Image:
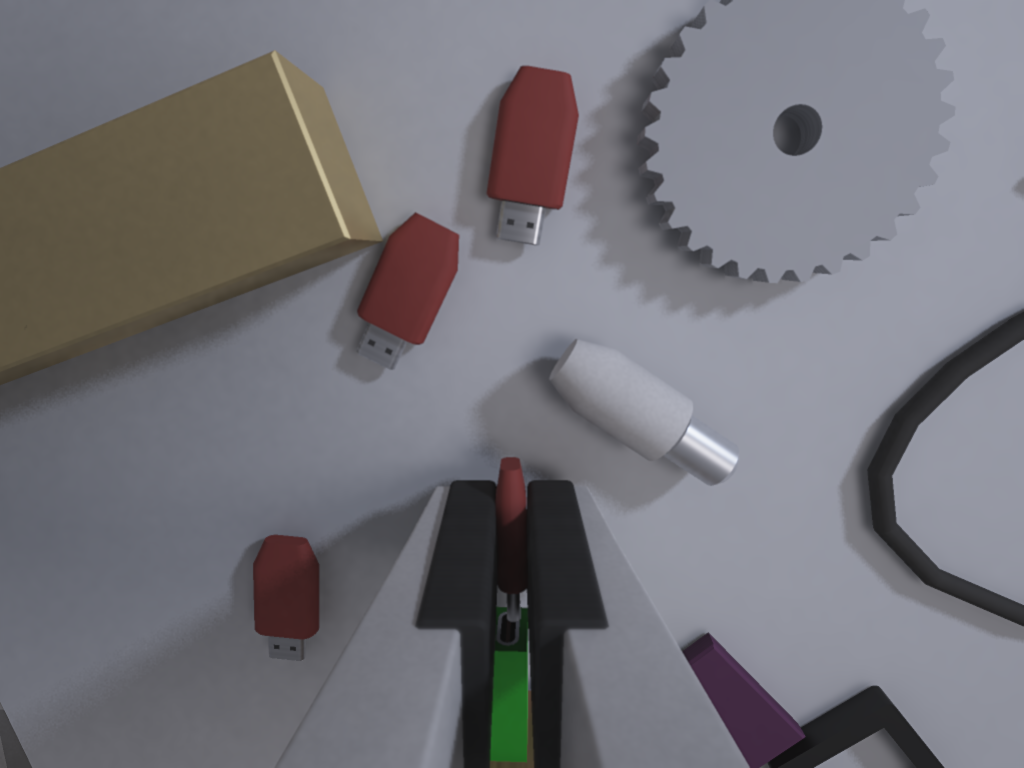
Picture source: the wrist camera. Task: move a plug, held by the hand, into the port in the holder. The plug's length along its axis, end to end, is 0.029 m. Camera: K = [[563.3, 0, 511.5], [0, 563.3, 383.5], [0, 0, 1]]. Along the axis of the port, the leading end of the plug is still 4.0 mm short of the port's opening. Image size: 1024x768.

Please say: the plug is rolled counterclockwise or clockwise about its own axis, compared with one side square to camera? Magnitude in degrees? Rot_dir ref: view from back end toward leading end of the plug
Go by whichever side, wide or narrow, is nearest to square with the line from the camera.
Clockwise, 0.6°
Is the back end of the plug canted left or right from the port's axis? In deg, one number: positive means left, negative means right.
1.0
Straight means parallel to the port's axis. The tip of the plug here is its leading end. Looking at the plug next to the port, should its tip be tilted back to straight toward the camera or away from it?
Its tip should be tilted back away from the camera.
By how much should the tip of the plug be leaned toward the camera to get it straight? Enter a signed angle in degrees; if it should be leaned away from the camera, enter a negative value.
-4.9°
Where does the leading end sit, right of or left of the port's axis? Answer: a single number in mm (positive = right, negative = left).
1
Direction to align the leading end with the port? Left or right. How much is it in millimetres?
Left, 1 mm
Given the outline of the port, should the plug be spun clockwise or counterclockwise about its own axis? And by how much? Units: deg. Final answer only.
Clockwise, 2.4°
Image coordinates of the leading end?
(513, 610)
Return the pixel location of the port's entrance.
(508, 627)
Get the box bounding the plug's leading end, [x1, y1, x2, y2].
[507, 599, 520, 622]
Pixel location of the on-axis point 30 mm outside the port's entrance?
(507, 483)
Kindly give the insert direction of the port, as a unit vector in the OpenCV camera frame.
[0.01, 0.97, 0.23]
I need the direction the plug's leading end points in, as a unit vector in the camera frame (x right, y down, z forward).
[0.02, 0.99, 0.14]
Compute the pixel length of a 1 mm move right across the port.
5.1
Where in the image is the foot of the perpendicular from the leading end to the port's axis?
(508, 609)
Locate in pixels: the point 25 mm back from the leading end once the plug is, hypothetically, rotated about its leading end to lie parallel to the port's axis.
(513, 489)
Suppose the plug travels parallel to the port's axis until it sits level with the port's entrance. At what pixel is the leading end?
(513, 629)
